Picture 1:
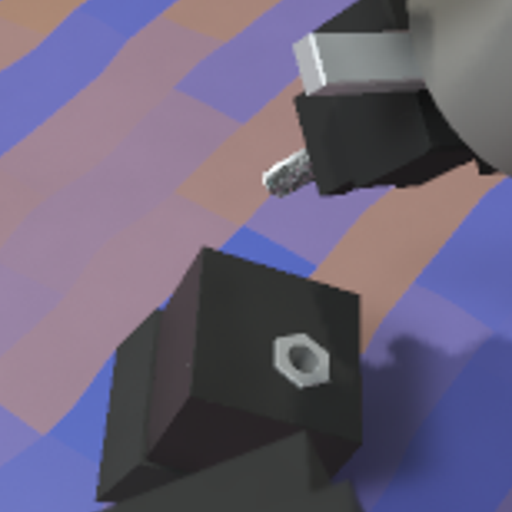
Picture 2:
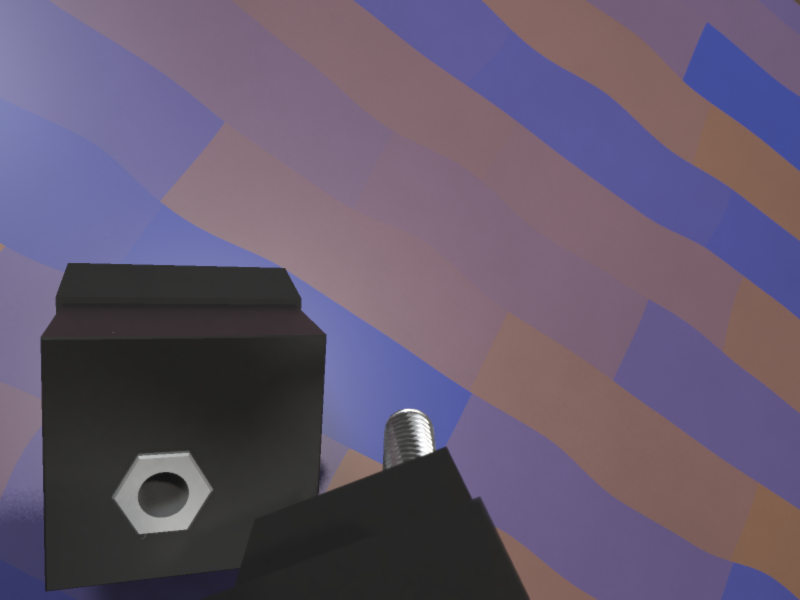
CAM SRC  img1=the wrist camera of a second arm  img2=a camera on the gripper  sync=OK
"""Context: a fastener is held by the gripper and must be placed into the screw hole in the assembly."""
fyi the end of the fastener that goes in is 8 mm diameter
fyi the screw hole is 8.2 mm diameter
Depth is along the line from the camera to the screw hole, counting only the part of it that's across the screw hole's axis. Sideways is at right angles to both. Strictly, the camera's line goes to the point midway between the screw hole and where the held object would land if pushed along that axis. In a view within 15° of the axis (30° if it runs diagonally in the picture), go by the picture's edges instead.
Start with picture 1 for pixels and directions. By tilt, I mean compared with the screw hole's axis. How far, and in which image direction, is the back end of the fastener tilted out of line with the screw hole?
18° to the right
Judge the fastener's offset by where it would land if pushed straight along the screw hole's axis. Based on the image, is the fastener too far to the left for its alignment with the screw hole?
Yes
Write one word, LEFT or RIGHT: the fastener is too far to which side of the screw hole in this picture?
LEFT
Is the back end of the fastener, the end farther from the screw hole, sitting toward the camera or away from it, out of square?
Toward the camera
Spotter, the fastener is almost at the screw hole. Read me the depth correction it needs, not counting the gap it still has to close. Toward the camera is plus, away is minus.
+27 mm
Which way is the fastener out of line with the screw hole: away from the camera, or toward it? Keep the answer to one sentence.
It is out of line away from the camera.
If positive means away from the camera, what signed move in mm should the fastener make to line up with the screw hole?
-27 mm
